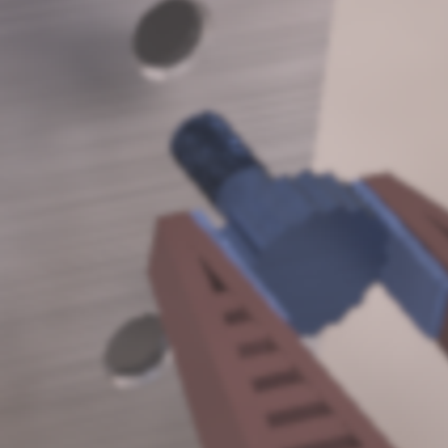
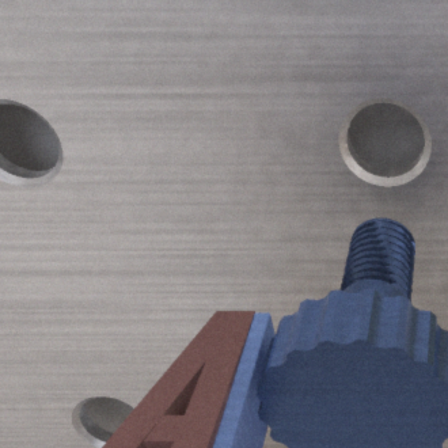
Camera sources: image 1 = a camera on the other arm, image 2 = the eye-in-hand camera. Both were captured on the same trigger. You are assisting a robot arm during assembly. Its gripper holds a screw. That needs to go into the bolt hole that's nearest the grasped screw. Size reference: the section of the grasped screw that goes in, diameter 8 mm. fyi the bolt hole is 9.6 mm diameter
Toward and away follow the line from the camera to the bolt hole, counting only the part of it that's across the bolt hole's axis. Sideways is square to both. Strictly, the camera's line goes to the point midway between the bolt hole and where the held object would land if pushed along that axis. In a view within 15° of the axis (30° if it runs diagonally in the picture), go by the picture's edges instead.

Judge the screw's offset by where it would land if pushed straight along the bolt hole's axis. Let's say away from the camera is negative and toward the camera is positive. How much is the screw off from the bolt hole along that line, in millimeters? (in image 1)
-6 mm
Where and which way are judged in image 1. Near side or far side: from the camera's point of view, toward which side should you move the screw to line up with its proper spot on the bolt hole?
Near side
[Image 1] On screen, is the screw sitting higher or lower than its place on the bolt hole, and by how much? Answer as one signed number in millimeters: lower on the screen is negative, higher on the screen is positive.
-7 mm
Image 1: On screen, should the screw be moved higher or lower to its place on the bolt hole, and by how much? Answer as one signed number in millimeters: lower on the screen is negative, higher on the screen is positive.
+7 mm
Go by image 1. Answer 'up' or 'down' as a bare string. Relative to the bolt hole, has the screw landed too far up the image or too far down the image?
down
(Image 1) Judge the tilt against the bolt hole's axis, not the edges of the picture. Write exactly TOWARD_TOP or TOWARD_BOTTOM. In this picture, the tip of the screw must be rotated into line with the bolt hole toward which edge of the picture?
TOWARD_BOTTOM
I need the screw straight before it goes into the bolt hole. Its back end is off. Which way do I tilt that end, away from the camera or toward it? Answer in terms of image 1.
Toward the camera.
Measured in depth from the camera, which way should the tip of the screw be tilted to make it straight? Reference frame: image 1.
Away from the camera
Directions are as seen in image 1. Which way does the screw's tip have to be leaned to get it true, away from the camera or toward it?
Away
